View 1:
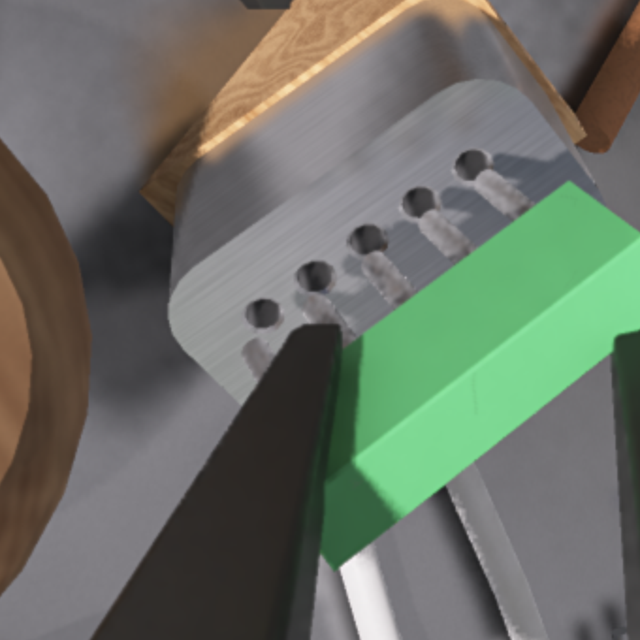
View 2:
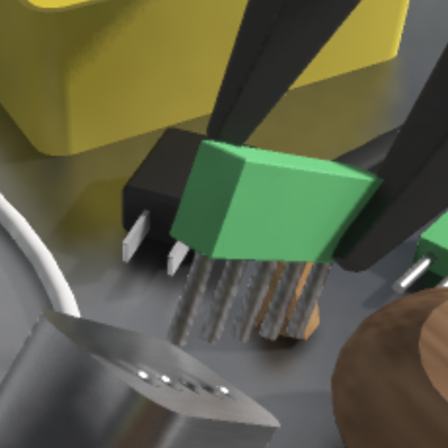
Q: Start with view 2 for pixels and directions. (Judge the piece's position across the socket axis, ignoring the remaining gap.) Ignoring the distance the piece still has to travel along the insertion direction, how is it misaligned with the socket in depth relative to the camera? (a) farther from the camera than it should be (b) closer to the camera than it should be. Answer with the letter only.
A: b

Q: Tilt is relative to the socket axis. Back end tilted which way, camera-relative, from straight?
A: Toward the camera.

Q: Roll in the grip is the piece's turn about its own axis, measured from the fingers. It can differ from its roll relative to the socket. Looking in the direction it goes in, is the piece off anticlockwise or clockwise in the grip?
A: anticlockwise

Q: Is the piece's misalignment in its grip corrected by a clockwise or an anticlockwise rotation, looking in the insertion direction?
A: Clockwise

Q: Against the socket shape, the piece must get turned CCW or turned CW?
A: CCW

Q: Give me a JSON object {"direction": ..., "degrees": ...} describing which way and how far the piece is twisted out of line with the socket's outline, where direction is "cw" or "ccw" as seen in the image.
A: {"direction": "cw", "degrees": 8}

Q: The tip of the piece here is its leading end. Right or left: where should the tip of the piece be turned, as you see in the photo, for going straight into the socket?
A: left

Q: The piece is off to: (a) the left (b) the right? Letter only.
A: b
